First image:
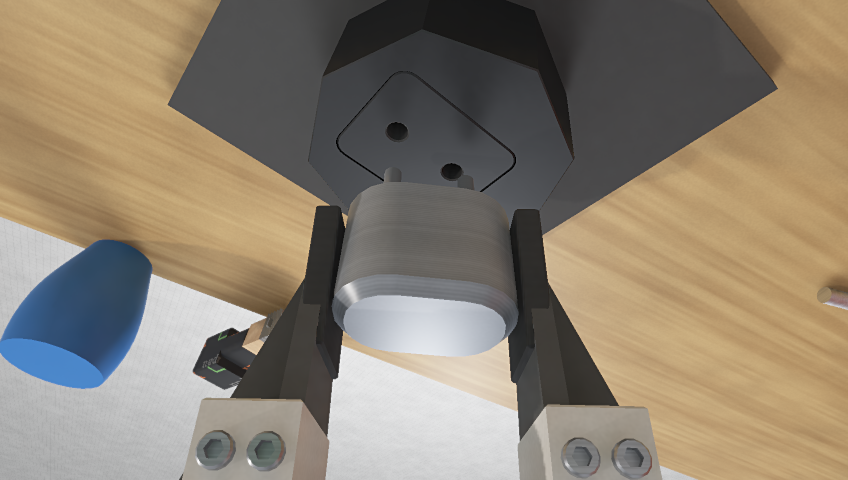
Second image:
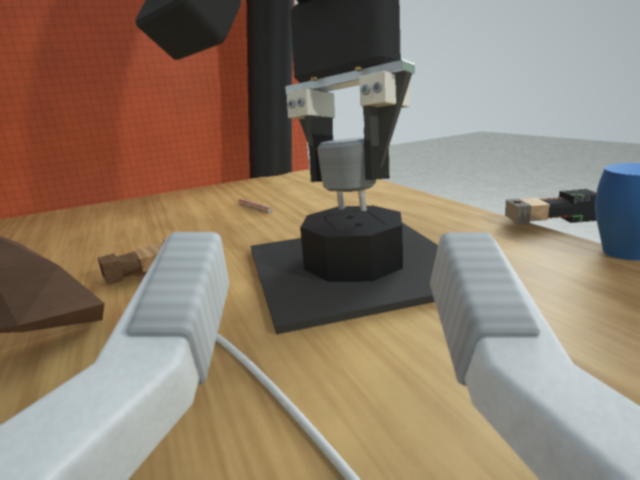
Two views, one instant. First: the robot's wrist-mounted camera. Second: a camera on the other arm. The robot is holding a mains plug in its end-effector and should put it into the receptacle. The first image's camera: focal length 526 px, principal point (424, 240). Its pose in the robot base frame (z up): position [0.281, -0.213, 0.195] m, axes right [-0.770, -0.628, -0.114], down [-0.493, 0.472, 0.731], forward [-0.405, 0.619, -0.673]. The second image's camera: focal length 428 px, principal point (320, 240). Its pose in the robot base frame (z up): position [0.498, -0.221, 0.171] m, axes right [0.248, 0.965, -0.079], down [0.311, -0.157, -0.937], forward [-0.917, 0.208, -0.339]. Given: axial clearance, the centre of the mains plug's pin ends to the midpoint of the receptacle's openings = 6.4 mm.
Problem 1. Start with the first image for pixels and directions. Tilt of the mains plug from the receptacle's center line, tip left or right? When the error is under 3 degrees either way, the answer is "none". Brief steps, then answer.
Tip at (429, 176)
30 mm back along its center line: (426, 264)
If it were straight, that would be at (415, 263)
The difference has a component of 11.5 px right
At about 4.48 px/mm, that's 11.5 / 4.48 = 2.6 mm
Its tail end leans asin(2.6 / 30) = 5° that way, so its tip points left
Answer: Left
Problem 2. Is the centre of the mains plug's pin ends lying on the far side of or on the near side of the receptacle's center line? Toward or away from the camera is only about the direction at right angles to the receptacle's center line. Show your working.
The first image: tip at (429, 176), receptacle at (425, 152)
The second image: tip at (352, 210), receptacle at (353, 220)
Let g be the gap along the axis, d the offset away from the first image's camera, and s the offset to the right in the first image
s ≈ 2.2 mm
In the first image it looks 5.8 mm out along the axis: 0.62 g + 0.78 d - 0.01 s = 5.8
In the second image it looks 7.1 mm out along the axis: 0.95 g + 0.23 d + 0.2 s = 7.1
Solving: g = 6.4 mm, d = 2.3 mm
Answer: Far side
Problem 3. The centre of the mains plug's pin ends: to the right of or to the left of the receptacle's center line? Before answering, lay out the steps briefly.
Tip at (429, 176), receptacle at (425, 152)
Gap along the axis ≈ 6.4 mm
Pushed straight in, it lands at (432, 160)
Its miss has a component of 8.1 px right
Scale that way ≈ 3.73 px/mm
Offset = 8.1 / 3.73 = 2.2 mm
Answer: Right
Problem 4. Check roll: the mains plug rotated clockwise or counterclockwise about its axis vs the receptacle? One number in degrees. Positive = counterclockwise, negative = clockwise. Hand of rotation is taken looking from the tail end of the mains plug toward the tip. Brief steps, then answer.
Across its tip, its midline runs from (385, 171) to (473, 180)
Matched to the receptacle, that would run from (394, 153) to (462, 197)
So it's rolled about 32° counterclockwise
Answer: 32
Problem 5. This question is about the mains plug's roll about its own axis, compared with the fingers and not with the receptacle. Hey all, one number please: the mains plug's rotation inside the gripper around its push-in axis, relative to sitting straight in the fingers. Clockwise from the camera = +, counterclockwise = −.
6°
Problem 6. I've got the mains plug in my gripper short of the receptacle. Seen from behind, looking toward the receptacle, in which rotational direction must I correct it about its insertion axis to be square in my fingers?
Counter-clockwise
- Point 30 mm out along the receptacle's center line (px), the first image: (410, 234)
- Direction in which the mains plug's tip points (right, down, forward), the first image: [0.03, -0.74, 0.67]
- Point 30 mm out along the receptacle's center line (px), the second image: (350, 176)
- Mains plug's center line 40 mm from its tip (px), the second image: (345, 150)
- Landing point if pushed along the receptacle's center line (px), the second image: (353, 219)
